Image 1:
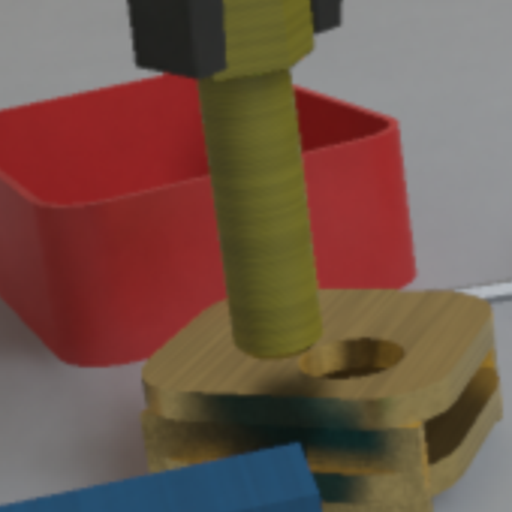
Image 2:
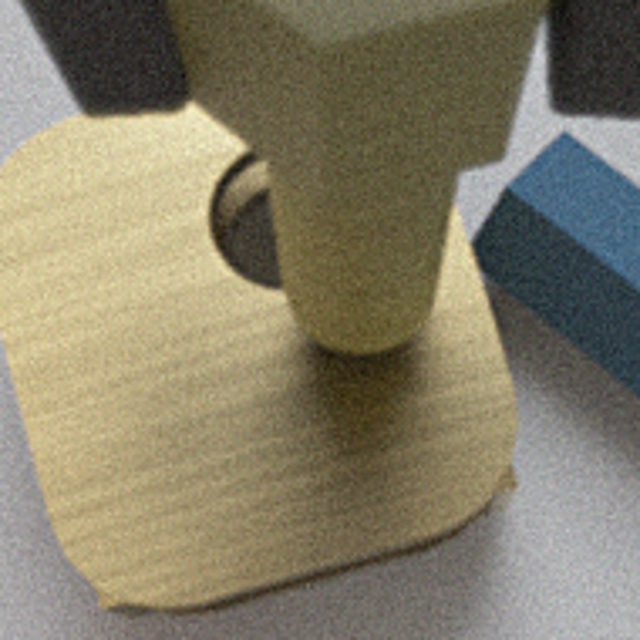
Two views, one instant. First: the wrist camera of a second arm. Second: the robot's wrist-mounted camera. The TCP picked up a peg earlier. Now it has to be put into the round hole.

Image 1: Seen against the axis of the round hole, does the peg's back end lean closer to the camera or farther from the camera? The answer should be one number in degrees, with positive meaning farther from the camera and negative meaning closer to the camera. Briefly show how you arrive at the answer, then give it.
If it were straight, the peg would be seen about 69° from end-on
It's seen about 67° from end-on
Its back end leans 69 - 67 = 2° closer to the camera, so its bottom points farther from the camera
Answer: -2
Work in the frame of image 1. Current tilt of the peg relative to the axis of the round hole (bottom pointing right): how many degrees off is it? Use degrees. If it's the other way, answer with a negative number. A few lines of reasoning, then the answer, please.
Bottom at [279, 345]
50 mm back along its center line: [247, 106]
If it were straight, that would be at [245, 104]
The difference has a component of 2.5 px right
At about 5.19 px/mm, that's 2.5 / 5.19 = 0.5 mm
Its back end leans asin(0.5 / 50) = 1° that way, so its bottom points left
Answer: -1
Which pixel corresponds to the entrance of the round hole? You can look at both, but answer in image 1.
[351, 357]
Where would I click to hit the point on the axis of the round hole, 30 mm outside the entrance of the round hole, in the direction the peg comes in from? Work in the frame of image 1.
[332, 215]
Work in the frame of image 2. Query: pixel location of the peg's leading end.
[361, 285]
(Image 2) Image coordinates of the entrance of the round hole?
[293, 212]
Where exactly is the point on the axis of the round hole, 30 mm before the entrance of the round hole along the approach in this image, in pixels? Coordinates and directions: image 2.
[274, 116]
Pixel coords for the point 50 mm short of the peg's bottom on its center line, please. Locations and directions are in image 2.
[365, 101]
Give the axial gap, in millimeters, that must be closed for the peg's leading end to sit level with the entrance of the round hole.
4.4 mm
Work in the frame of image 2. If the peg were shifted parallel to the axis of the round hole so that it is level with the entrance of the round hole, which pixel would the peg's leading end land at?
[361, 295]
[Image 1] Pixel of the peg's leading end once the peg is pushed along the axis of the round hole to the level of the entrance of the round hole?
[282, 365]
